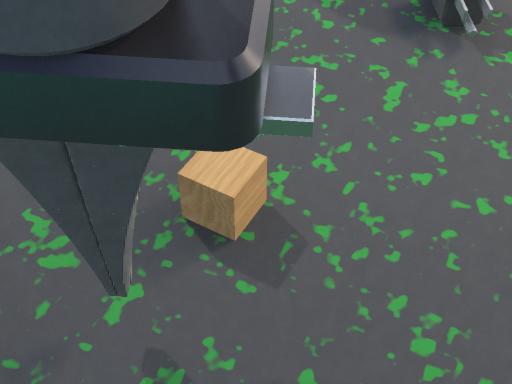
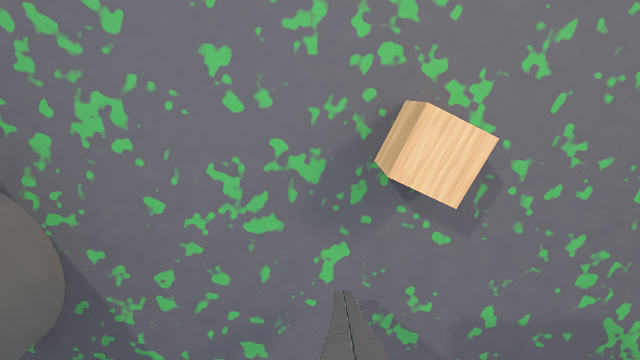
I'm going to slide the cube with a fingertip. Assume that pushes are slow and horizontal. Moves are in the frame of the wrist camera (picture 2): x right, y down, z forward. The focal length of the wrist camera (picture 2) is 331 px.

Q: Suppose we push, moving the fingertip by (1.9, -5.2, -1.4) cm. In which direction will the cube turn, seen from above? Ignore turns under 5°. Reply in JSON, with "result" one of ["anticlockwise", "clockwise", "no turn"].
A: {"result": "clockwise"}

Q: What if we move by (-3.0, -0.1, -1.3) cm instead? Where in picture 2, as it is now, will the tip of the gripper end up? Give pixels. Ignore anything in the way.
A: (256, 309)

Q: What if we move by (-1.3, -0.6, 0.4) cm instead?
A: (307, 278)
